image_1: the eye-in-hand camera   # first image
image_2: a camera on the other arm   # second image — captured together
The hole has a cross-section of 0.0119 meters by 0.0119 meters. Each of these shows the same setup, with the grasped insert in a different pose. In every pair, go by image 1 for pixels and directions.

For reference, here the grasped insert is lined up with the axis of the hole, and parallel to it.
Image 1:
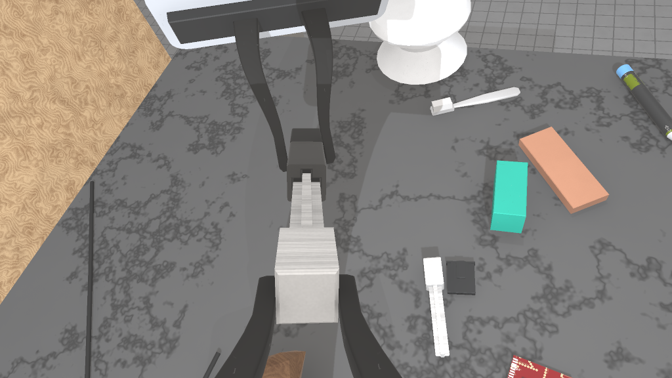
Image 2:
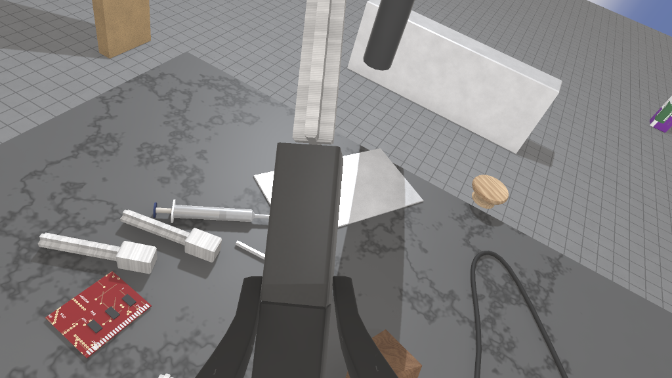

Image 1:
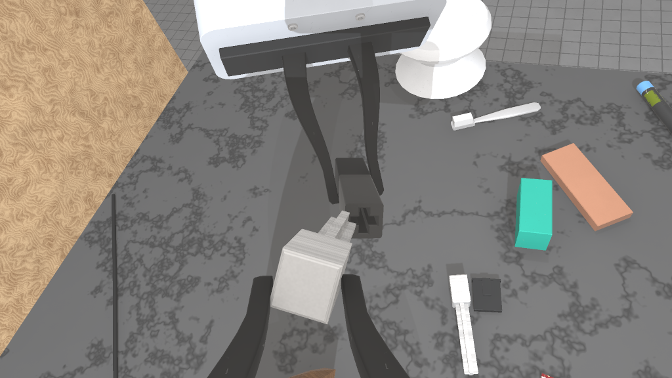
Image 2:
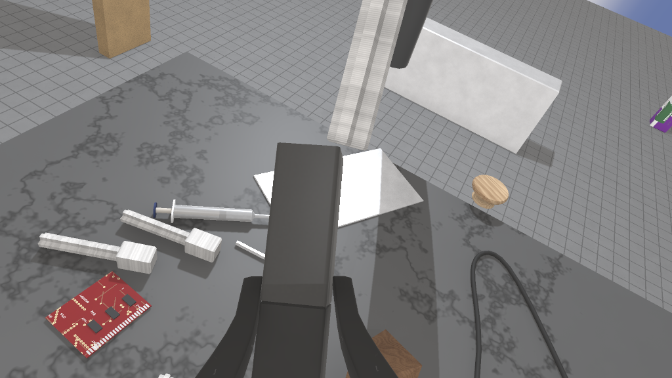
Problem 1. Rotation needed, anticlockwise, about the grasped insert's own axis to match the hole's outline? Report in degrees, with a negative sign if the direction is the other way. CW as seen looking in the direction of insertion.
13
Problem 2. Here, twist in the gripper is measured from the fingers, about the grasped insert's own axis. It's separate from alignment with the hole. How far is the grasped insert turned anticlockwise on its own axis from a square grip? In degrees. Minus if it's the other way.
-15
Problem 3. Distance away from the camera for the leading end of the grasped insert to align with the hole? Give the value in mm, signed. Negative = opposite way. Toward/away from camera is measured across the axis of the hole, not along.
2.3
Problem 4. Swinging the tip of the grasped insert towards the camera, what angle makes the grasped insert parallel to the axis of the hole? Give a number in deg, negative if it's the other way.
16
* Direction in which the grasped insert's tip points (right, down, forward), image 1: [0.13, -0.11, 0.99]
